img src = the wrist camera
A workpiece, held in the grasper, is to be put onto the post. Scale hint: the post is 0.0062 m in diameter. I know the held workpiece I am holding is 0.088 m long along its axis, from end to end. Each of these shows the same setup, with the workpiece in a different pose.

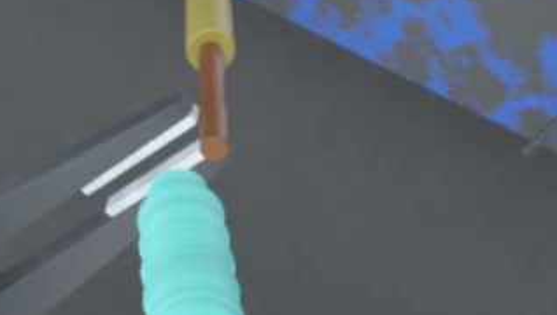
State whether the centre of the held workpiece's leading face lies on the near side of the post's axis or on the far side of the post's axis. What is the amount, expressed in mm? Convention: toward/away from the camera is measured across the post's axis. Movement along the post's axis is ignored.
3.4 mm to the far side

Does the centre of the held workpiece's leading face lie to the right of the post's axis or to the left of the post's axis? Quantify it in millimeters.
7.7 mm left

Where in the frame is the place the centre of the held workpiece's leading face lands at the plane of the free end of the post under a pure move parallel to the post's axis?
(178, 164)

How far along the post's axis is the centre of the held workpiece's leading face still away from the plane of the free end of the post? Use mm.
11.7 mm

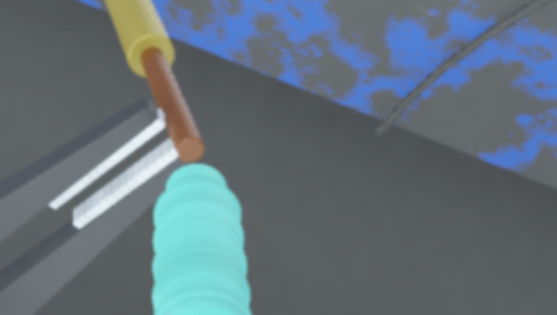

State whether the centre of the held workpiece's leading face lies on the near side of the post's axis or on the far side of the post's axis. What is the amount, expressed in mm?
0.8 mm to the near side

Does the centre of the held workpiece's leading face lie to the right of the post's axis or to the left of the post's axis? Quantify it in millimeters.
2.1 mm left

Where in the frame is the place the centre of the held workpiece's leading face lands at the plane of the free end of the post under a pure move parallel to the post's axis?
(180, 151)

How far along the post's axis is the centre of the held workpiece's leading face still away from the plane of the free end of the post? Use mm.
16.0 mm

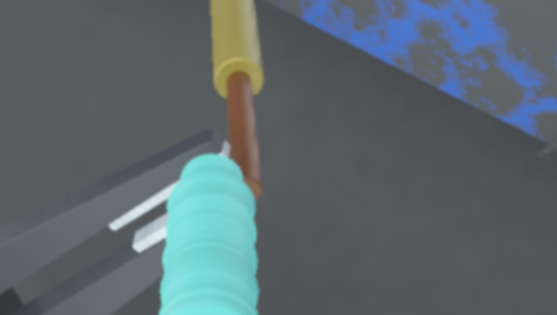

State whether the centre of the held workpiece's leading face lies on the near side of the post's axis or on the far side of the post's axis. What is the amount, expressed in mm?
4.8 mm to the near side

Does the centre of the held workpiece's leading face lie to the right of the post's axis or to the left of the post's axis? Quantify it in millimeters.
7.1 mm left

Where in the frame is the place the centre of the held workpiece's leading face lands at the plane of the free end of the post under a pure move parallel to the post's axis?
(211, 173)

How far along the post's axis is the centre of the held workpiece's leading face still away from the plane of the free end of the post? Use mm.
2.2 mm

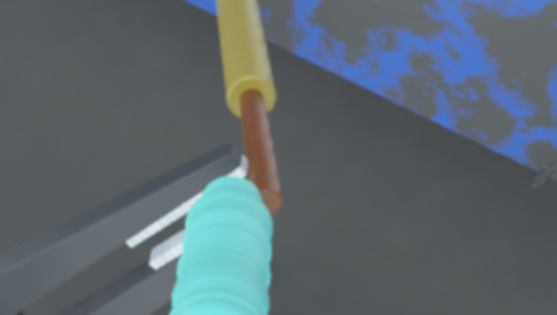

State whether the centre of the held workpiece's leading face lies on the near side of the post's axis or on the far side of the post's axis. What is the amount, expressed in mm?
2.4 mm to the near side

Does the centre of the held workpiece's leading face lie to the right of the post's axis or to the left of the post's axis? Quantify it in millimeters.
7.2 mm left

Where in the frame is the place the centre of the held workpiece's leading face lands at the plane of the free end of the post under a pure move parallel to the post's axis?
(231, 198)

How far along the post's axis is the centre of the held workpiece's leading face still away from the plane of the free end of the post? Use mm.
1.6 mm

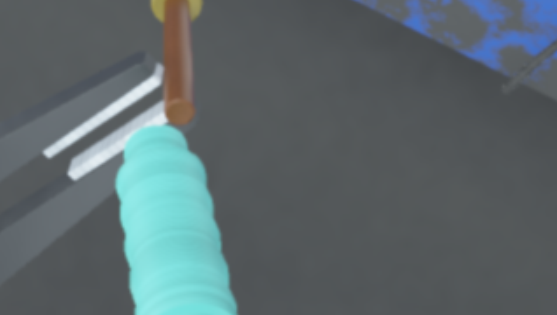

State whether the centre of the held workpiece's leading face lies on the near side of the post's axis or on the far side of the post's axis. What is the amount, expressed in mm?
2.9 mm to the far side

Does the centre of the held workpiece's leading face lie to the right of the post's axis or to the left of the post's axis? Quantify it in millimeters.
4.9 mm left

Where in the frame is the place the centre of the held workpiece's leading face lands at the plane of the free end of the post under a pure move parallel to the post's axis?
(155, 125)

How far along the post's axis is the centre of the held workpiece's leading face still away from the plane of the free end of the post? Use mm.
8.3 mm

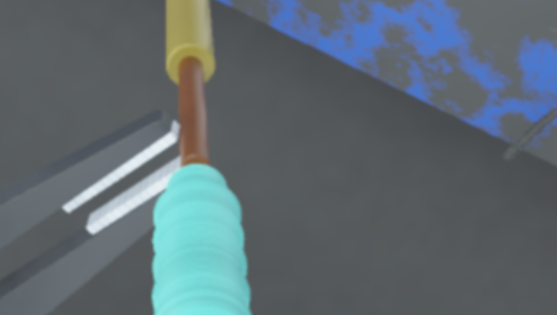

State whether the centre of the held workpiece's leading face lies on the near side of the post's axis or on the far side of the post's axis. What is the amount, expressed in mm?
0.0 mm

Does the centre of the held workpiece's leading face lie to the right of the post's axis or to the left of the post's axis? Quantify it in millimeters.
0.0 mm

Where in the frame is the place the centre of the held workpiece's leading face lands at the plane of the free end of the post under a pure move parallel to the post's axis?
(195, 168)

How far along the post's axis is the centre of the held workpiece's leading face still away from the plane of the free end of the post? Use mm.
8.6 mm

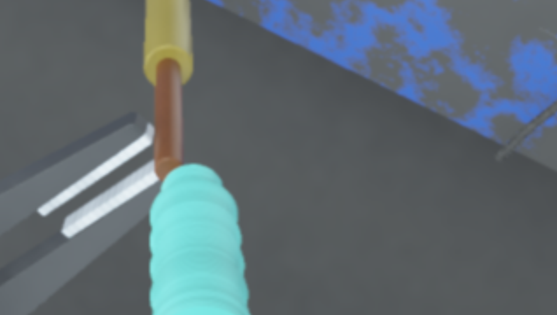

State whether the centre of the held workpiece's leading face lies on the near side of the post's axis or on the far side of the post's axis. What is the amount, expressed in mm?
0.7 mm to the far side

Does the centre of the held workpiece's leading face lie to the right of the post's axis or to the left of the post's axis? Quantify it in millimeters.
4.7 mm right

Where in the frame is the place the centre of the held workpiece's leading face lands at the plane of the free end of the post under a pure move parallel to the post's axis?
(191, 173)

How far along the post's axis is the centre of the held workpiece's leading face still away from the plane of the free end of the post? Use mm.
6.4 mm

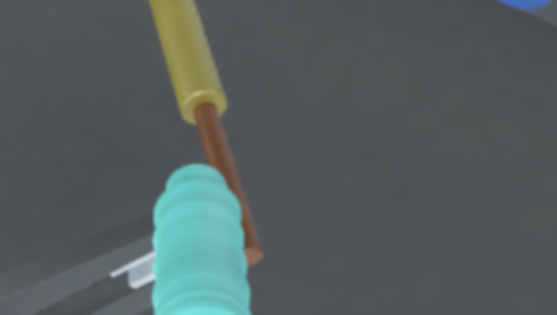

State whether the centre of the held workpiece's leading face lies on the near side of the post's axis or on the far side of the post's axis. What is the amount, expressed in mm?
31.0 mm to the near side

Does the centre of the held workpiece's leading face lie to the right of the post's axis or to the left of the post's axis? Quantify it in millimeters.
6.9 mm left

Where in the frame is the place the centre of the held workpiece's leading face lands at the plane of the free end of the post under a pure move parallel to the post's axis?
(193, 181)

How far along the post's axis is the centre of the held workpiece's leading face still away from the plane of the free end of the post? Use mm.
2.3 mm
